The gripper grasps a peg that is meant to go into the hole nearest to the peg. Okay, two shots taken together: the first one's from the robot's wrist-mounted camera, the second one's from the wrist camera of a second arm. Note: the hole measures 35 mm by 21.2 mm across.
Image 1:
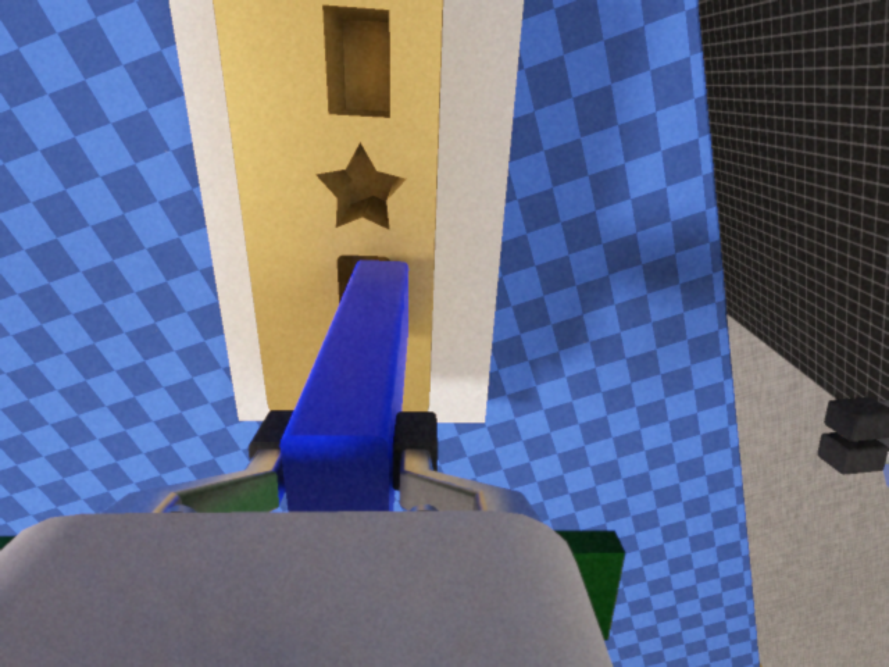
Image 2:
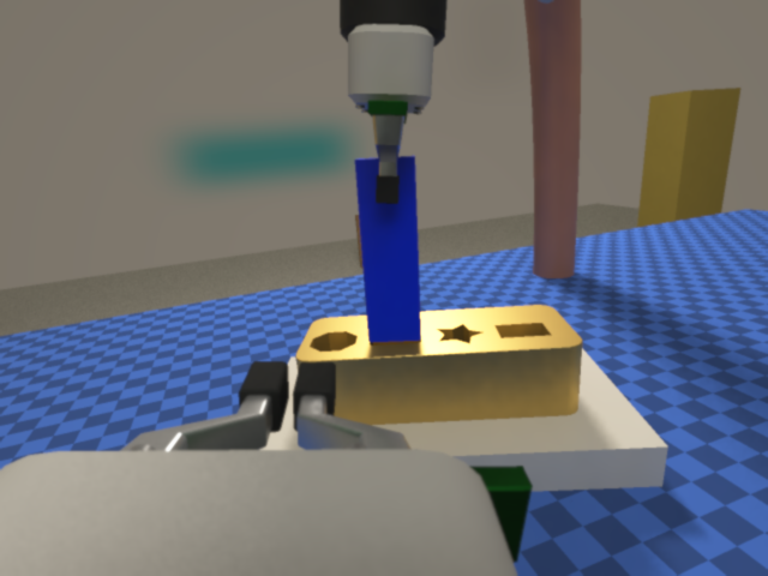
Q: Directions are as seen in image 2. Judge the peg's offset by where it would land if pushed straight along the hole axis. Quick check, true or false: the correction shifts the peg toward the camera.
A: False
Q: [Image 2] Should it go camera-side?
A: No.
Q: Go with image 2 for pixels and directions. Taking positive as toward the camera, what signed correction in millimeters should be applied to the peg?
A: -7.8 mm
